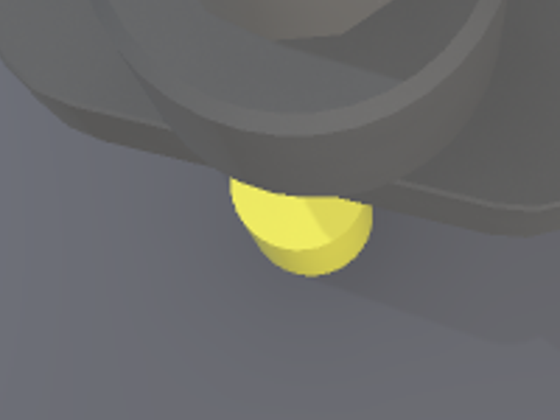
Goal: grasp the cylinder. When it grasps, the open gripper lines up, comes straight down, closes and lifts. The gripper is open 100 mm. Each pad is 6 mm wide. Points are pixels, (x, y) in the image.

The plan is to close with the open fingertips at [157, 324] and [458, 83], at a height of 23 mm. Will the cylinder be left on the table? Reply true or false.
false
